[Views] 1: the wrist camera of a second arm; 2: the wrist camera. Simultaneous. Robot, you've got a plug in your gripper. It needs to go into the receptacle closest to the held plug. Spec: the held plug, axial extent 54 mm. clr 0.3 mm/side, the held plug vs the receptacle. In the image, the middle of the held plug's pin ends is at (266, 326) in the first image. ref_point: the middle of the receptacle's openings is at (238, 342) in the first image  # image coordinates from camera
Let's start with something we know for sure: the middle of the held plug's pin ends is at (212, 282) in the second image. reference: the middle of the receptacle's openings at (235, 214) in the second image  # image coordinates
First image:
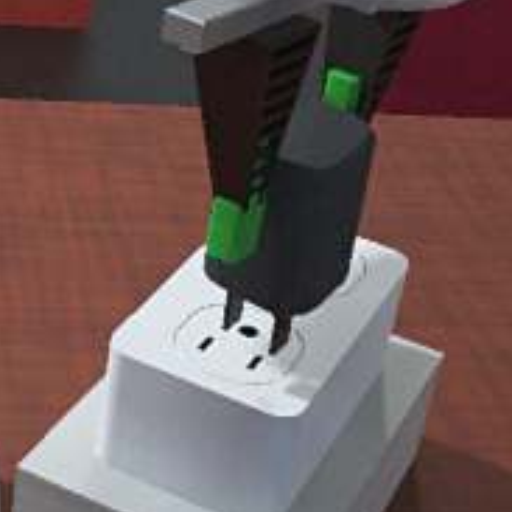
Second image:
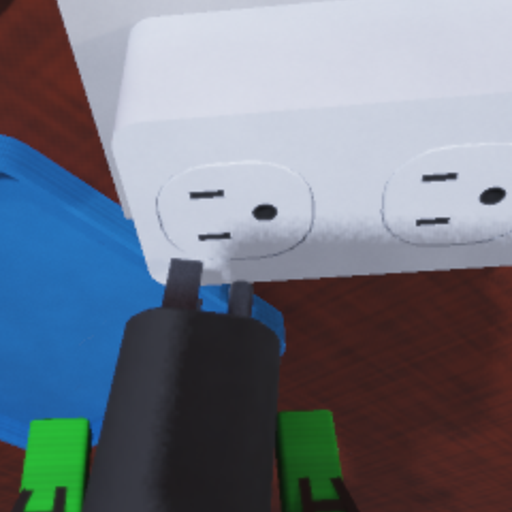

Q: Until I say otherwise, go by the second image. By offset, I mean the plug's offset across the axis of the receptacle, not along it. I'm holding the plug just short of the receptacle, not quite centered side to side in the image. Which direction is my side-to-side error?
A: Leftward.

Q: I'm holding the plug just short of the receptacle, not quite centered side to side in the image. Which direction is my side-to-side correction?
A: Rightward.

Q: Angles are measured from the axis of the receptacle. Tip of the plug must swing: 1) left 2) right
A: 1

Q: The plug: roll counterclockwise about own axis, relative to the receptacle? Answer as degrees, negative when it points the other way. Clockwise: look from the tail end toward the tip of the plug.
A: -8

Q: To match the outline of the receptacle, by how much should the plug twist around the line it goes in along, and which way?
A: Anticlockwise, 8°.

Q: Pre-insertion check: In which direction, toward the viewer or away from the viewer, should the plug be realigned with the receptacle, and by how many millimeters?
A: Toward the viewer, 8 mm

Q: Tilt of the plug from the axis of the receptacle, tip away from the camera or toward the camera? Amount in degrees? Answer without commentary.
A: 1° toward
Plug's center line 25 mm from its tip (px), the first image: (281, 238)
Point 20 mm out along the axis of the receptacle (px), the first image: (252, 272)
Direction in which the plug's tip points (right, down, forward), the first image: [-0.08, 0.79, 0.61]
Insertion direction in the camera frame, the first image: [-0.13, 0.84, 0.52]
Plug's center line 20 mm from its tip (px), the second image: (199, 371)
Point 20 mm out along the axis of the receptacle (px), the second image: (236, 295)
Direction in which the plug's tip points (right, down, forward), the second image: [0.10, -0.74, 0.66]
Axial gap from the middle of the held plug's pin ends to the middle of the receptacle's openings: 11 mm
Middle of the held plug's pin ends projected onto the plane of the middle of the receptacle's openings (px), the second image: (213, 240)
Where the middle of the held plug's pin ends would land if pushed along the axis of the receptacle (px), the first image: (258, 365)

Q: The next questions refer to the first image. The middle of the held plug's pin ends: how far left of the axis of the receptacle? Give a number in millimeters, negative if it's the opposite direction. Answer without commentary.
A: -6

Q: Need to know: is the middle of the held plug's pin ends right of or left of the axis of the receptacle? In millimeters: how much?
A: 6 mm right
